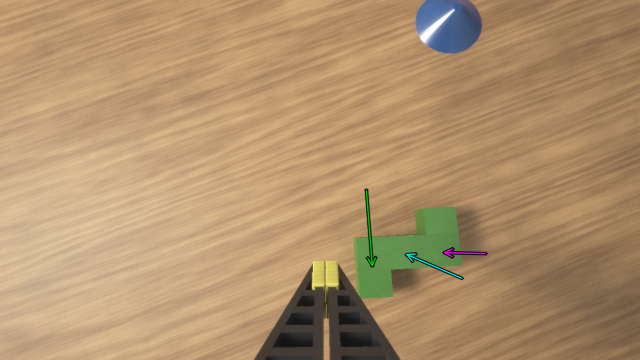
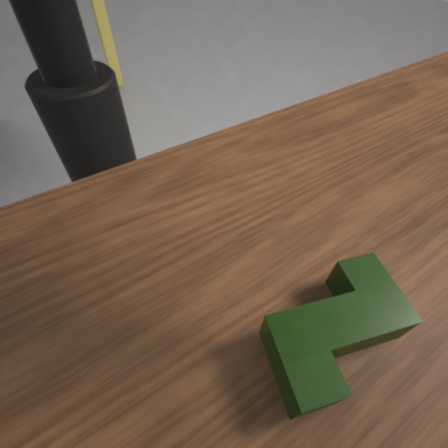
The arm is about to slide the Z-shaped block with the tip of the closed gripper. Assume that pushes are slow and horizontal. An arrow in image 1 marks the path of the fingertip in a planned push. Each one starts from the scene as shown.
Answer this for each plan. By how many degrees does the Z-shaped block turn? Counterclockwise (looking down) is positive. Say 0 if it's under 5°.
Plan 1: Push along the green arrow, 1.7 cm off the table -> 38
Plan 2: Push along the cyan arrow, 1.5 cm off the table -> 17
